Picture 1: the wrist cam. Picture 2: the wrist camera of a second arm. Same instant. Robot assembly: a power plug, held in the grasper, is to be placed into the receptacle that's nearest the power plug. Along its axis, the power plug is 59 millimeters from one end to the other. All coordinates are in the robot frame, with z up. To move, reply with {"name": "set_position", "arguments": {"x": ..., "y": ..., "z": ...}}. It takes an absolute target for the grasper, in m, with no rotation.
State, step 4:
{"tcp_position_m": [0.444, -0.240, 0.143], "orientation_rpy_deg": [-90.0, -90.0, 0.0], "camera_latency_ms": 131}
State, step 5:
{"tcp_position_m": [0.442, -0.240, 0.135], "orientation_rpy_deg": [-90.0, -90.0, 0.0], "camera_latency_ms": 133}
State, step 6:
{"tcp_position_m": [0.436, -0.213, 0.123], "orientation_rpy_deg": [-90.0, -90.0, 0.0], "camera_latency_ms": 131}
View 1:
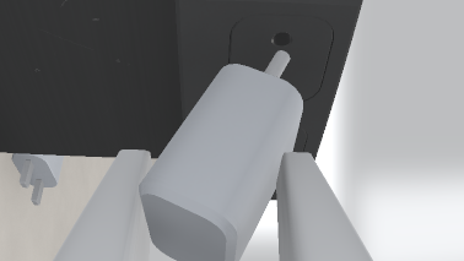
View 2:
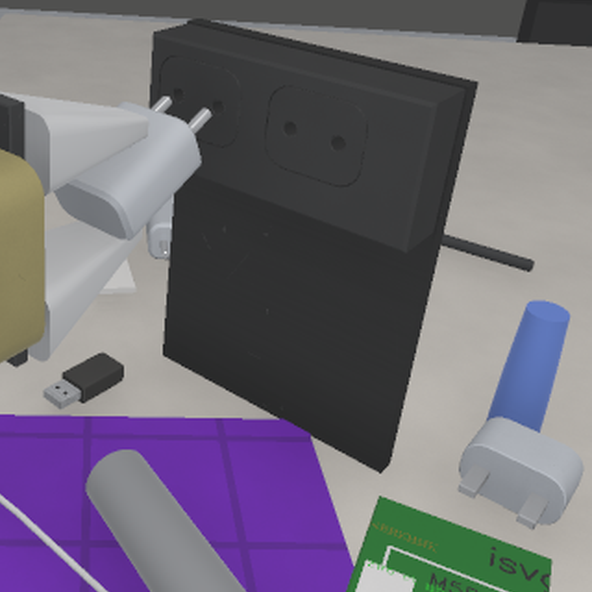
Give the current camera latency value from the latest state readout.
131 ms
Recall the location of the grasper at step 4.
[0.444, -0.240, 0.143]
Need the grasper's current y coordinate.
-0.213
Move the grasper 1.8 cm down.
{"name": "set_position", "arguments": {"x": 0.436, "y": -0.213, "z": 0.105}}
